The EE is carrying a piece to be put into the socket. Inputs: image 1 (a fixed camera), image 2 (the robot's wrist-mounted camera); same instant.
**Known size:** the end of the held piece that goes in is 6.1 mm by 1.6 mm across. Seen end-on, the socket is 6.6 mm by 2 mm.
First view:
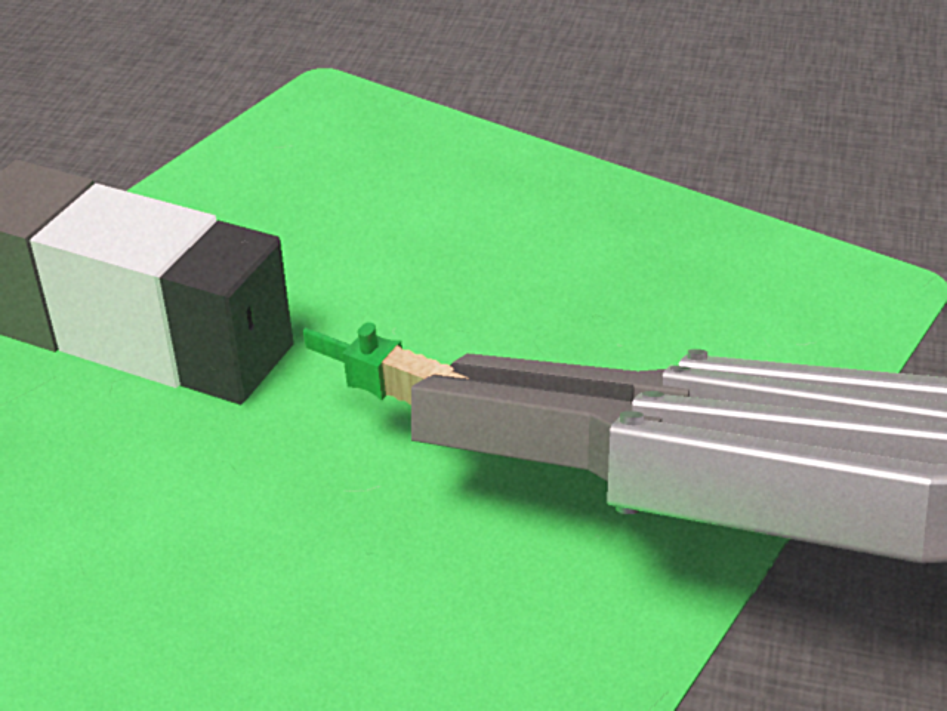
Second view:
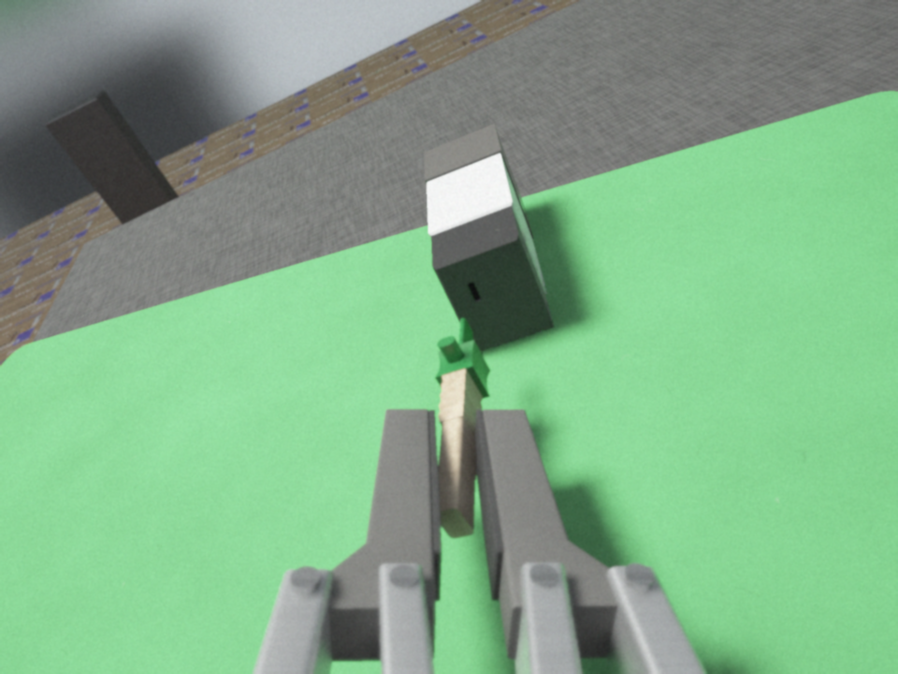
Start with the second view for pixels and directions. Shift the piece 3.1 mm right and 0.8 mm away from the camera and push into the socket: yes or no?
No. Tilt the piece's rear end 6° right, pivoting on its tip. Twist it 3° clockwise, as seen from its rear end. Then make that move, and push it straight in.

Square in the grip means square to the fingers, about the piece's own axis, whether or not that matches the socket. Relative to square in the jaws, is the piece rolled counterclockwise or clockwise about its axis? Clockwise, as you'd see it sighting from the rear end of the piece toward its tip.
counterclockwise
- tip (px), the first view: (306, 338)
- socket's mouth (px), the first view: (250, 318)
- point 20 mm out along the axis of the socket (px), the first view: (324, 339)
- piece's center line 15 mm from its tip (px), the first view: (359, 358)
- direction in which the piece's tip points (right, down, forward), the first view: [-0.86, -0.32, 0.40]
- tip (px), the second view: (466, 326)
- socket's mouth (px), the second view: (474, 292)
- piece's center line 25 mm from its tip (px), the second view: (462, 391)
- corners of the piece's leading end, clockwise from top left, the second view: (459, 318), (464, 317), (473, 333), (468, 335)
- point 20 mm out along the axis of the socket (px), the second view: (479, 334)
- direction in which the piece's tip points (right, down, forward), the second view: [0.07, -0.64, 0.77]
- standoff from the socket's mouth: 16.9 mm
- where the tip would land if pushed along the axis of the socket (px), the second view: (463, 291)
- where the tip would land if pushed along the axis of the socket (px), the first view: (243, 319)
